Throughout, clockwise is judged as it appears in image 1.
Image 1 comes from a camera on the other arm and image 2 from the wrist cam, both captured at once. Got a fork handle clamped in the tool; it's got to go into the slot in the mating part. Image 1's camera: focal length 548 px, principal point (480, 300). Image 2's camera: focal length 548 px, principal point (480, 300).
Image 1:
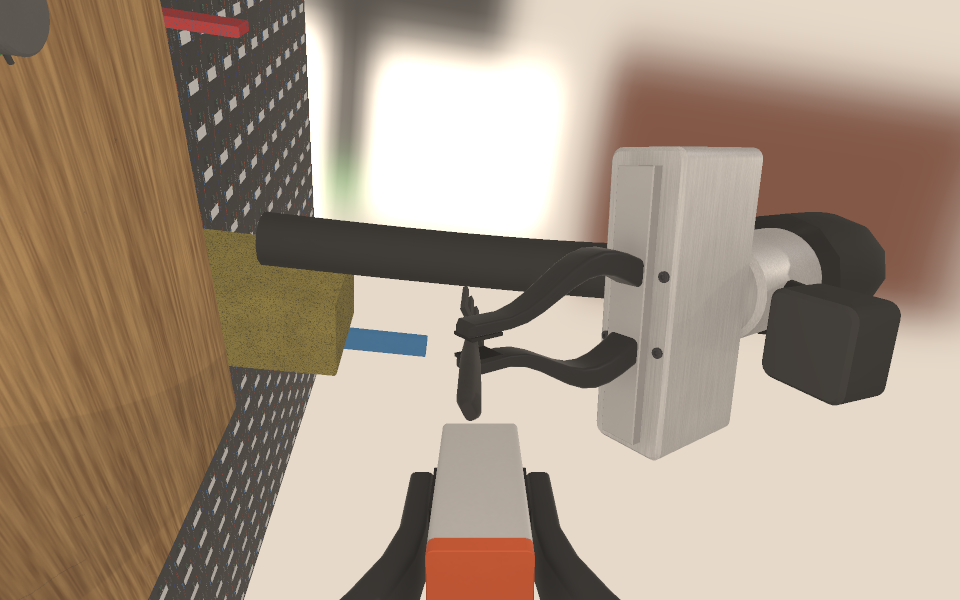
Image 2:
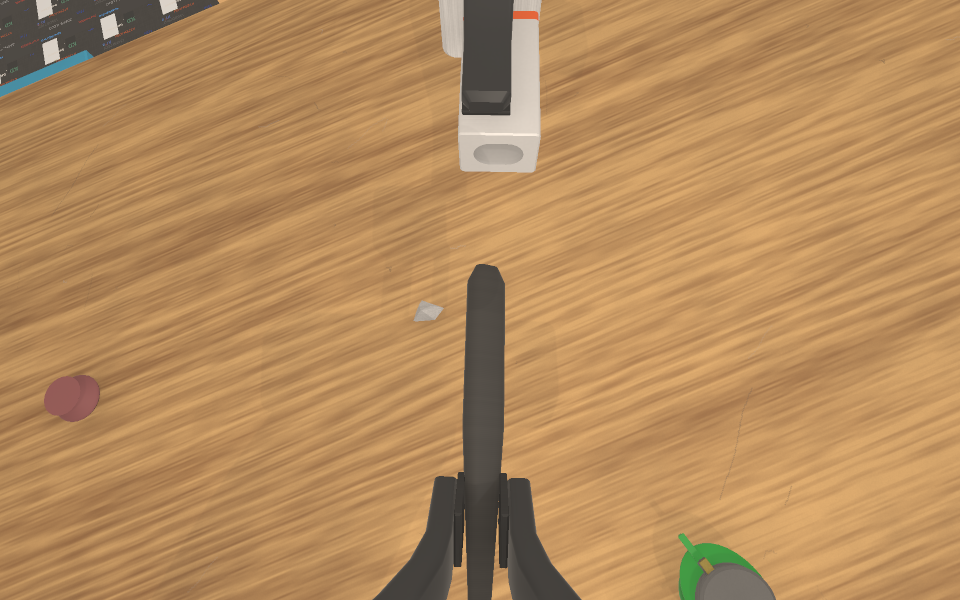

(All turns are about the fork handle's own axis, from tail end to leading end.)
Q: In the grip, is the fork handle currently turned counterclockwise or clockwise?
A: Counterclockwise
